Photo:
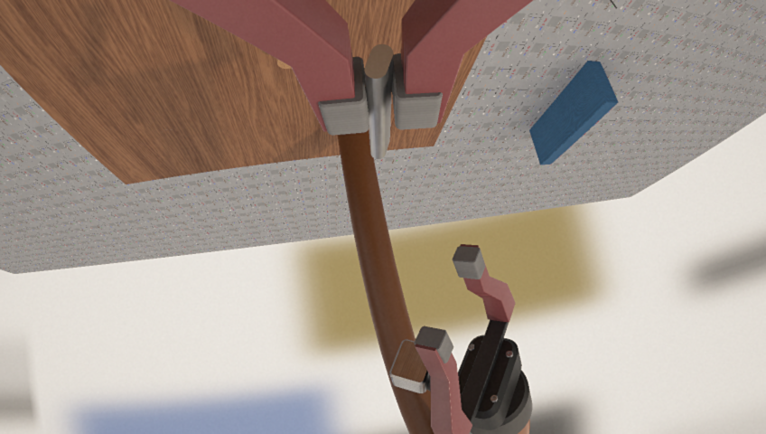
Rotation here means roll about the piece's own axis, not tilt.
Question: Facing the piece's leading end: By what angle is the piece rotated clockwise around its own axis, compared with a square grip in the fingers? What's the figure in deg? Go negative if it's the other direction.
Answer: -21

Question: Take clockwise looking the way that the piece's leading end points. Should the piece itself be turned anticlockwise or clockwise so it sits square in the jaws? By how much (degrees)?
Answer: anticlockwise, 21°

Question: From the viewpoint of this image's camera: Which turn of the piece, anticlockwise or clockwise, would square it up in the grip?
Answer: anticlockwise
